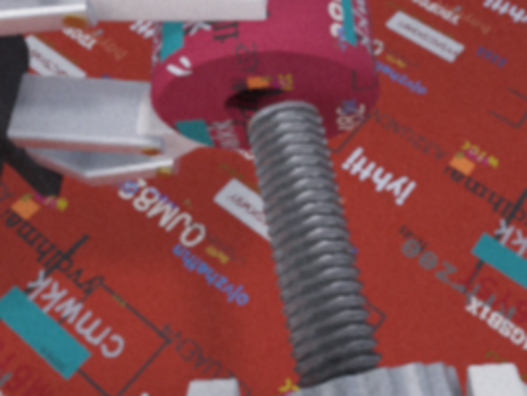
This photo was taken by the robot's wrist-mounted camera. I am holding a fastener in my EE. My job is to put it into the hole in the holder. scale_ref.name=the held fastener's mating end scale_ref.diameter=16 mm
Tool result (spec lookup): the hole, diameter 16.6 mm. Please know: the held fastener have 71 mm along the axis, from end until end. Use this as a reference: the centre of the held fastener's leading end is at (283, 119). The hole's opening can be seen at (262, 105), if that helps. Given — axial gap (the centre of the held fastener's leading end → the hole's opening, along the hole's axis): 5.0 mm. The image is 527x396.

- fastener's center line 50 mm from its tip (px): (338, 364)
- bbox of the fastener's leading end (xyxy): [249, 101, 316, 137]
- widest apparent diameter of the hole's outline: 77 px
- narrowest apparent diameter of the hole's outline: 36 px
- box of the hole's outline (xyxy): [224, 86, 300, 122]
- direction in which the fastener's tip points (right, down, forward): [-0.23, -0.80, 0.56]
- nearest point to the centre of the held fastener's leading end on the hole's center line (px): (263, 125)
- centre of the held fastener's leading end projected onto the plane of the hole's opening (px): (282, 99)

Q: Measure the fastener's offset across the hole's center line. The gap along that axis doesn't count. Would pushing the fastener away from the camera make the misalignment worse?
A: No

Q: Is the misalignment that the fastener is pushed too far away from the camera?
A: No

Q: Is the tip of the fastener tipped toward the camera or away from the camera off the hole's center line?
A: away

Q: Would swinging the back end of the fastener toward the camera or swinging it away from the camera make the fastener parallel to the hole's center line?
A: away

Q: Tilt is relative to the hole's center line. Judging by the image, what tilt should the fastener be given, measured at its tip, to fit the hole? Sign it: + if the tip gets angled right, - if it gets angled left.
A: 8°
